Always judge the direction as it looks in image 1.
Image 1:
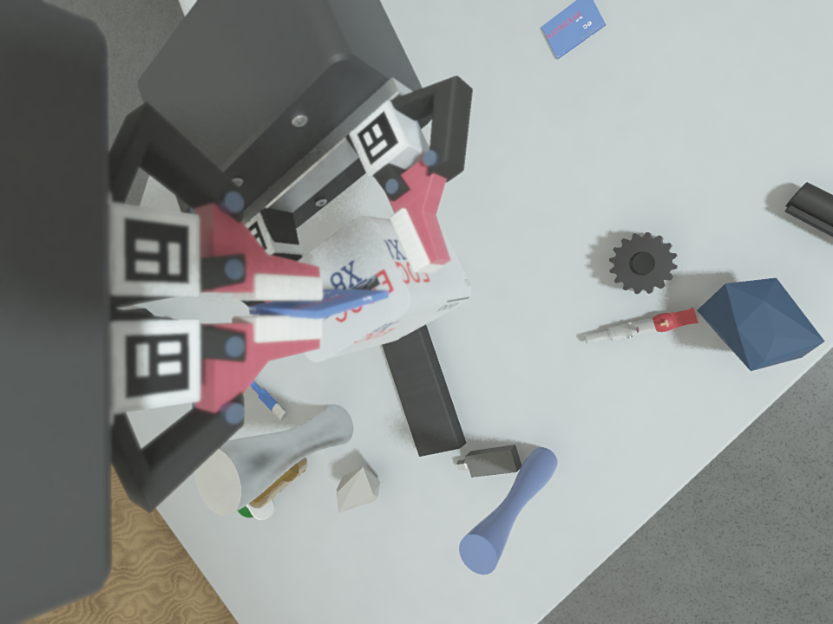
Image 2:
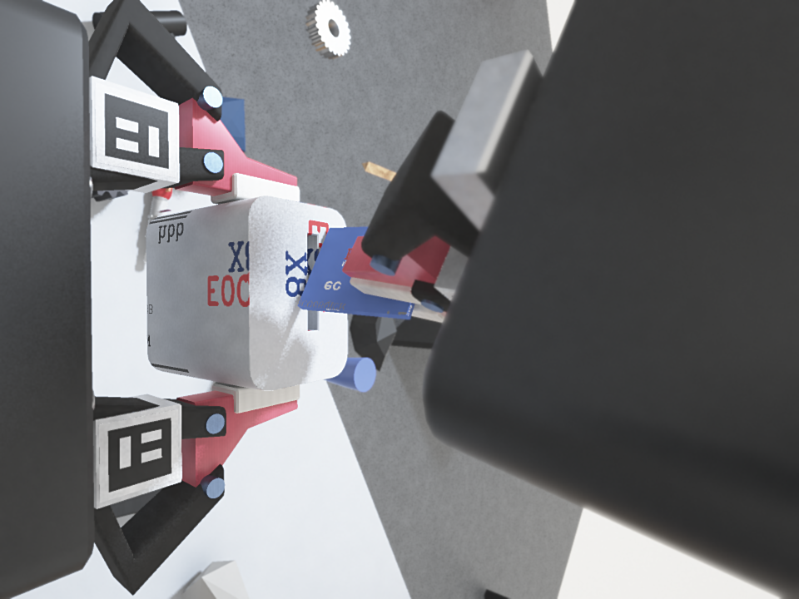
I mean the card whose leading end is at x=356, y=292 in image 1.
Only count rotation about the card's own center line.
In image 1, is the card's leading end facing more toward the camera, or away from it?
away
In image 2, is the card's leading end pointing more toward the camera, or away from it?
away
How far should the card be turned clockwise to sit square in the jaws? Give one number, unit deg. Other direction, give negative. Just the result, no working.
-3
